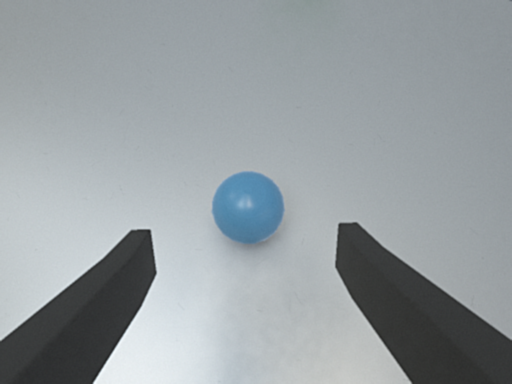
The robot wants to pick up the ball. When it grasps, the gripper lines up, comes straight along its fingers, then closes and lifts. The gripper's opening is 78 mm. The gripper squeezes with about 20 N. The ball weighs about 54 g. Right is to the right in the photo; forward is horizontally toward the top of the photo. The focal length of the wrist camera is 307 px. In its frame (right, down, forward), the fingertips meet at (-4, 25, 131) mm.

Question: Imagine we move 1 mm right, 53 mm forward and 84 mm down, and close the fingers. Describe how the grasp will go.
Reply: It's held firmly, and lifts cleanly.
